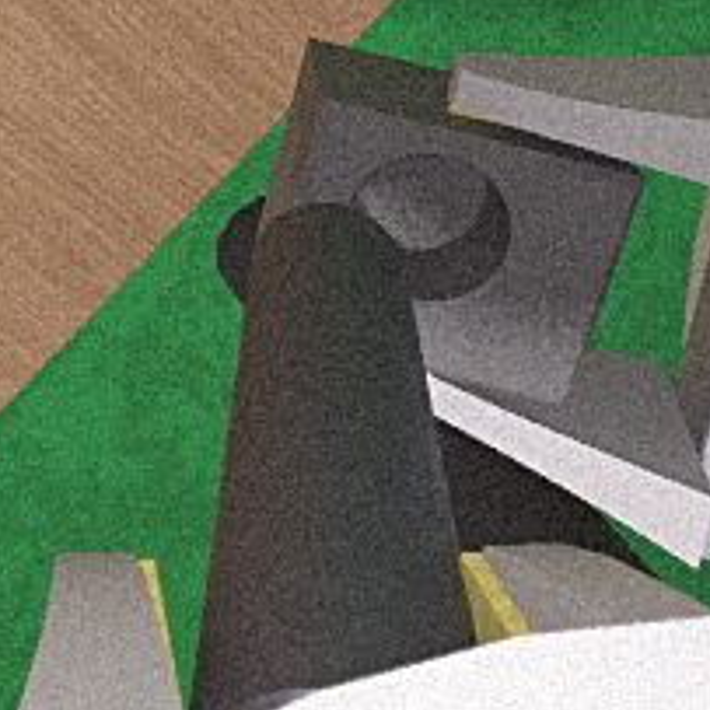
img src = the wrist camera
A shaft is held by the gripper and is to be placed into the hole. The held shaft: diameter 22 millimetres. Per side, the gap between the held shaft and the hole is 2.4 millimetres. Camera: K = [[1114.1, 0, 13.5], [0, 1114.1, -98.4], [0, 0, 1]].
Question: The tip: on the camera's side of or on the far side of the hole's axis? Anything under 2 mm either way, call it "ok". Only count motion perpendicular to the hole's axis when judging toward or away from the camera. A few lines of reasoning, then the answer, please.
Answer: Tip at (327, 269), hole at (429, 231)
Gap along the axis ≈ 31.1 mm
Pushed straight in, it lands at (312, 181)
Its miss has a component of 72.0 px towards the camera
Scale that way ≈ 5.49 px/mm
Offset = 72.0 / 5.49 = 13.1 mm
Final answer: Camera's side
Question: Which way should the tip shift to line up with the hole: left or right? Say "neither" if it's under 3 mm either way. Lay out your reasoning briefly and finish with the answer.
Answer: Tip at (327, 269), hole at (429, 231)
Gap along the axis ≈ 31.1 mm
Pushed straight in, it lands at (312, 181)
Its miss has a component of 99.3 px left
Scale that way ≈ 5.95 px/mm
Offset = 99.3 / 5.95 = 16.7 mm
Final answer: Right
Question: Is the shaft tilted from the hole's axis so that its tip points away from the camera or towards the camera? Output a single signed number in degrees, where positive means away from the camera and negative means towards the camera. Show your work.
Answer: If it were straight, the shaft would be seen about 28° from end-on
It's seen about 23° from end-on
Its rear end leans 28 - 23 = 5° towards the camera, so its tip points away from the camera
Final answer: 5
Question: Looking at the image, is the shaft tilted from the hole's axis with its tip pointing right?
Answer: Yes
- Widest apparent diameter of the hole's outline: 164 px
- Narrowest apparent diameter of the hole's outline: 144 px
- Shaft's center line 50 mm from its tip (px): (332, 466)
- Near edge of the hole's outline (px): (409, 160)
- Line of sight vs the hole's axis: 27°
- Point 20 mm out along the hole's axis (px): (451, 291)
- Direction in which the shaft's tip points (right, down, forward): [0.26, -0.09, 0.96]
